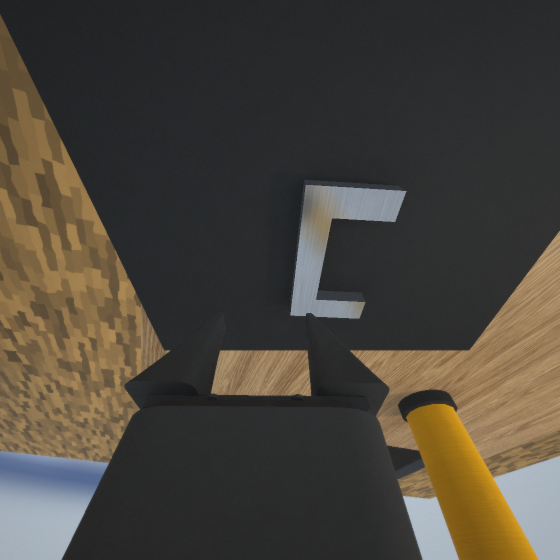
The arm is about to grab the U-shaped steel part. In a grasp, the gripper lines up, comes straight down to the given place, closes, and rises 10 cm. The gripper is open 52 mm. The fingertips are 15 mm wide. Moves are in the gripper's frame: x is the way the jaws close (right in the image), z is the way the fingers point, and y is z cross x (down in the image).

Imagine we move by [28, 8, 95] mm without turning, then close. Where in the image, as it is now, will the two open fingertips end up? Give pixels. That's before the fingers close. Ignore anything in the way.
[273, 256] and [325, 256]

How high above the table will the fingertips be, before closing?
9 mm

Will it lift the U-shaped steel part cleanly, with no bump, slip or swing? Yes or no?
Yes

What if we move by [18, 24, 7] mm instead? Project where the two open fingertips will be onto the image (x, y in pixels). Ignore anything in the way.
[256, 336] and [327, 336]

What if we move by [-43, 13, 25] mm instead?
[178, 307] and [246, 307]

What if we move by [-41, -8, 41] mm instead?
[181, 272] and [248, 272]

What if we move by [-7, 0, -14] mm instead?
[208, 336] and [295, 337]

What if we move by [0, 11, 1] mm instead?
[227, 330] and [304, 330]

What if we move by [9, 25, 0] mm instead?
[242, 344] and [316, 345]

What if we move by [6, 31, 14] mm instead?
[241, 334] and [308, 335]

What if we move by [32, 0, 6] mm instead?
[275, 314] and [353, 314]
